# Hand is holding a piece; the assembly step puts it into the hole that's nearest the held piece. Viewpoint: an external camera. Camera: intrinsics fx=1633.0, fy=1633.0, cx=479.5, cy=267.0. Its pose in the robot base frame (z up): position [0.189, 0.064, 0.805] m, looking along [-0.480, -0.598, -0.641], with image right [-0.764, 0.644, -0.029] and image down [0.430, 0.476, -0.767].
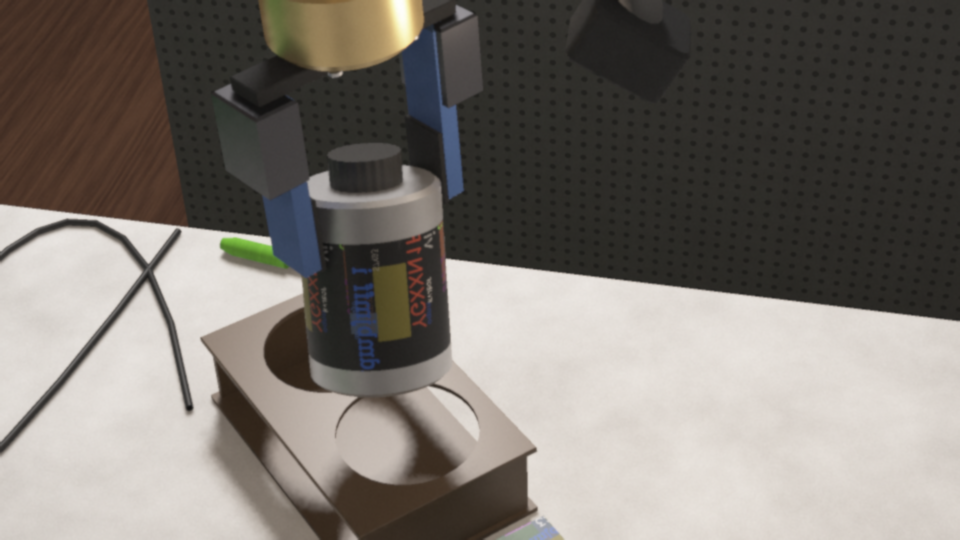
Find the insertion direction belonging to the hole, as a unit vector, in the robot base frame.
[0.00, 0.00, -1.00]

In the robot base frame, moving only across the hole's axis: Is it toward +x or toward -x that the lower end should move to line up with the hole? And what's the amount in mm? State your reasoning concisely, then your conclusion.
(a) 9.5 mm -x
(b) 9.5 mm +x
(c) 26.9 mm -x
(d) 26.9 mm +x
Move to the right ≈ 8.1 mm, along [-0.83, 0.56, 0.00]
Move further from the camera ≈ 4.9 mm, along [-0.56, -0.83, 0.00]
x: 8.1 × -0.83 + 4.9 × -0.56 = -9.5 mm
=> a

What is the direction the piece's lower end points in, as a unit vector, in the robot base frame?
[0.21, 0.30, -0.93]

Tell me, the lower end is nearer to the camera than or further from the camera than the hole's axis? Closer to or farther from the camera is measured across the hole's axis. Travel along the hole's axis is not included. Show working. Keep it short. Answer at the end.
Lower end at (382, 371), hole at (407, 430)
Gap along the axis ≈ 39.6 mm
Pushed straight in, it lands at (388, 441)
Its miss has a component of 8.5 px nearer to the camera
Scale that way ≈ 1.74 px/mm
Offset = 8.5 / 1.74 = 4.9 mm
=> Nearer

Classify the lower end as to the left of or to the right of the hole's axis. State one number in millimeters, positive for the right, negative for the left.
-8.1

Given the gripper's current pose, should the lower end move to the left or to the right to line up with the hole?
Right

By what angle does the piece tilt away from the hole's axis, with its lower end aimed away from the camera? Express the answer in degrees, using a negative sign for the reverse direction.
-21

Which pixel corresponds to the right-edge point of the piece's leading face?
(447, 365)

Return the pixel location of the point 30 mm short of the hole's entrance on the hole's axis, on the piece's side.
(403, 378)

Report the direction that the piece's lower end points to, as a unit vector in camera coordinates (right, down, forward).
[0.06, 0.95, 0.32]

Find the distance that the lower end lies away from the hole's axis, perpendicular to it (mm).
9.4 mm
